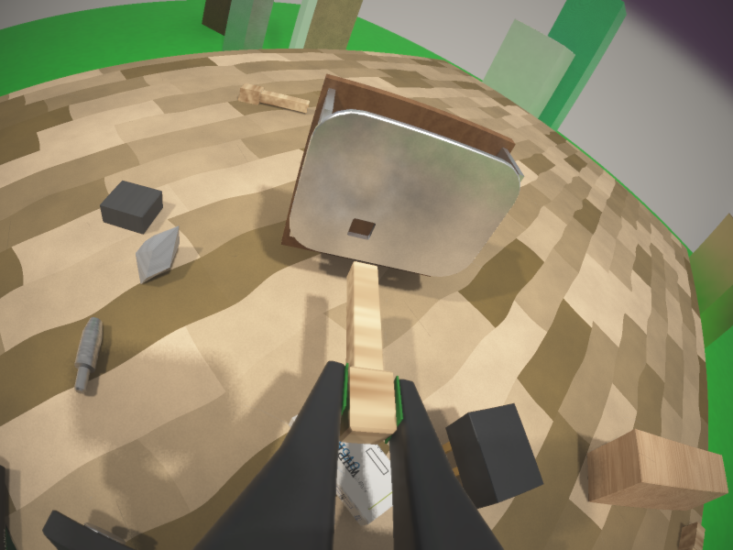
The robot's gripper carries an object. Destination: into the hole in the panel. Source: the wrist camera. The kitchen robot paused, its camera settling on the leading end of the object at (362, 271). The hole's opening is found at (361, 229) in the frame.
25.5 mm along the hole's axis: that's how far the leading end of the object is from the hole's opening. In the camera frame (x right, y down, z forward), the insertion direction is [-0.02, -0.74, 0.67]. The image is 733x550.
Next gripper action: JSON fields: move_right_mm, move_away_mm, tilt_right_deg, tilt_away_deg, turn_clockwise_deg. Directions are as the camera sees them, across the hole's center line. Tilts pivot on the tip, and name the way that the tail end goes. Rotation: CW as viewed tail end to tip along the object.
{"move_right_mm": 0.1, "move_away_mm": -0.2, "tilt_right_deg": 0, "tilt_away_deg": 0, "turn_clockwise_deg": 0}
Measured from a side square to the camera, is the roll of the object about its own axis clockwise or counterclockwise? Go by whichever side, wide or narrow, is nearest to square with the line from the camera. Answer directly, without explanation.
Clockwise
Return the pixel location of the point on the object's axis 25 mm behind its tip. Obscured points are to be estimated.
(363, 322)
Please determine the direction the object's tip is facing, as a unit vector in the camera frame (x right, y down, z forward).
[-0.02, -0.74, 0.67]
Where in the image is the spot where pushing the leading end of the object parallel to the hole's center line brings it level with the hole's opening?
(361, 229)
